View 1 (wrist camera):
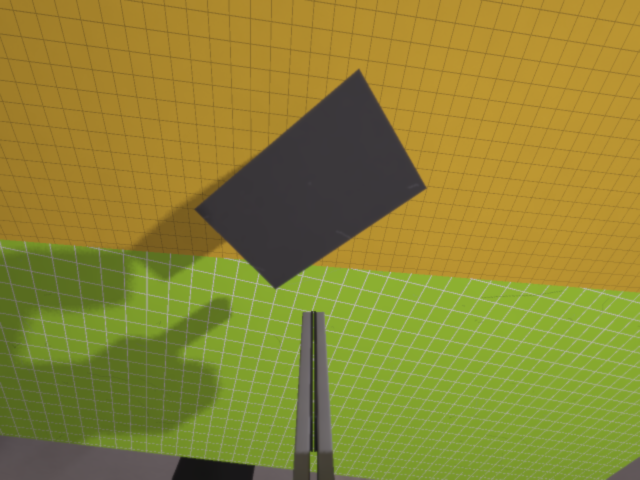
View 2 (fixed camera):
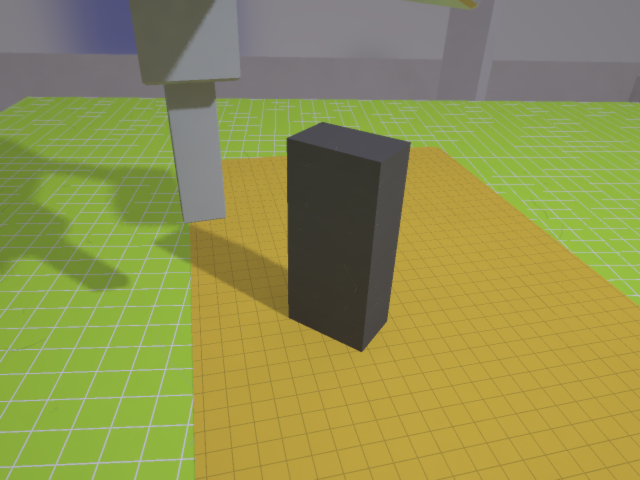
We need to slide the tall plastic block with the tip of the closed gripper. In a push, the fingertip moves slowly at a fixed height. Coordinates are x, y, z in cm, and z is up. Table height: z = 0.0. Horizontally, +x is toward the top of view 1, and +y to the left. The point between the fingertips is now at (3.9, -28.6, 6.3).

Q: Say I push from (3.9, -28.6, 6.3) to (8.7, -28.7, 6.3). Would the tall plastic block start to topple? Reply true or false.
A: true
